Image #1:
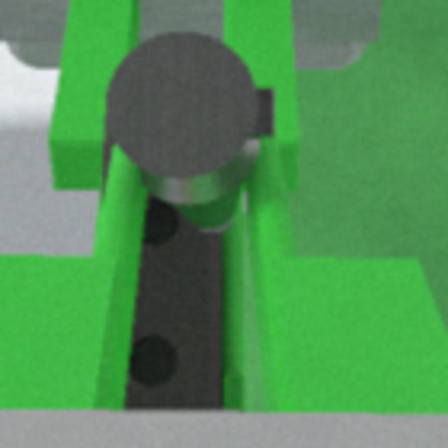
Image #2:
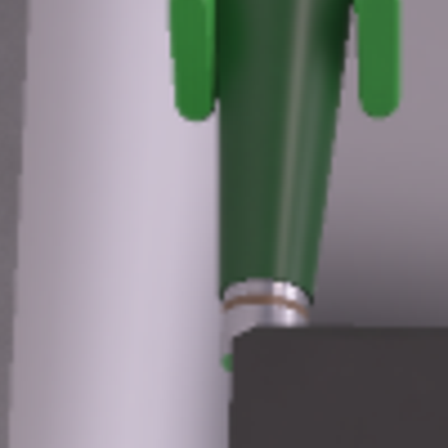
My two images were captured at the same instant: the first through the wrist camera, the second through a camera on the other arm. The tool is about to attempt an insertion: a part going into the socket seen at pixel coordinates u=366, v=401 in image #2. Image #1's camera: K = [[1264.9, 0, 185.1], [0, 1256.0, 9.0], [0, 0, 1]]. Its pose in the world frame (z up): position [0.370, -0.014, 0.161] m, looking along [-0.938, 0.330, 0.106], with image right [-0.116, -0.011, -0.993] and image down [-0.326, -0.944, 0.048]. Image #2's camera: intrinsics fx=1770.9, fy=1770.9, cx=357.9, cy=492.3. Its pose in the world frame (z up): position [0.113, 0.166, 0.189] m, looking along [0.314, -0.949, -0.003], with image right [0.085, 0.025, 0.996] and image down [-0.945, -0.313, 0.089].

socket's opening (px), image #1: (154, 221)
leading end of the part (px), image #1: (212, 209)
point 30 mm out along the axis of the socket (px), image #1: (142, 185)
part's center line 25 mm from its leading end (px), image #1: (202, 178)
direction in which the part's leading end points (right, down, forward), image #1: [0.07, 0.33, 0.94]
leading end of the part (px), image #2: (261, 365)
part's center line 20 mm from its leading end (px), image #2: (274, 161)
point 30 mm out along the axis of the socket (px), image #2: (367, 99)
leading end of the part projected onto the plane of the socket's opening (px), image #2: (260, 394)
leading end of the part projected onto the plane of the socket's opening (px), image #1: (212, 212)

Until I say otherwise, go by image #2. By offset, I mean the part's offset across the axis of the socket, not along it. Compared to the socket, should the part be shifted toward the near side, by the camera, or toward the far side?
Toward the far side, 1 mm.

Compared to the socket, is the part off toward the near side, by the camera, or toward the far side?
Toward the near side, 1 mm.

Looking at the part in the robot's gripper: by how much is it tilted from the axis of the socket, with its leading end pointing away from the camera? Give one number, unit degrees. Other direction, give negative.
0

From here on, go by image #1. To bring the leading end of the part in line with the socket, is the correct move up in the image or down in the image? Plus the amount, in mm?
1 mm down

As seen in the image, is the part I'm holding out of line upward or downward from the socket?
upward

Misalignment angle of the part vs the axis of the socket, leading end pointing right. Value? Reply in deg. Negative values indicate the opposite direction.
+2
